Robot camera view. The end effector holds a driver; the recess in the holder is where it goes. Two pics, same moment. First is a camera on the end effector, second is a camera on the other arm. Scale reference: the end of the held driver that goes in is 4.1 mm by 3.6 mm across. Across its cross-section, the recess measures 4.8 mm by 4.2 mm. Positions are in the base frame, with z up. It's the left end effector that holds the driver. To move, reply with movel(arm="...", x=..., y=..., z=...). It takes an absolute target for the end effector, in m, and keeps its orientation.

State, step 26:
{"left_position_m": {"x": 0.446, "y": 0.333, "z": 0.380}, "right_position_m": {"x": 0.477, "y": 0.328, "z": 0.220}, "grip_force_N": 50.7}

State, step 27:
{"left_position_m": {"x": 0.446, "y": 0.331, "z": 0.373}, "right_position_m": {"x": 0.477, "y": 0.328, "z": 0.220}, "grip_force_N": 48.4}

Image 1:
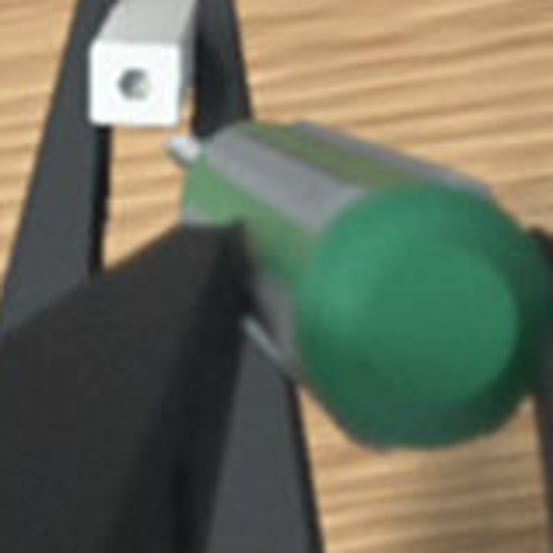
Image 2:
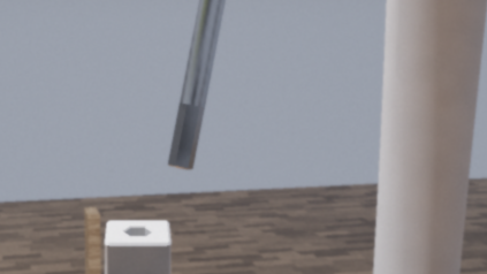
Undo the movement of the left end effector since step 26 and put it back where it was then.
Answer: movel(arm="left", x=0.446, y=0.333, z=0.380)
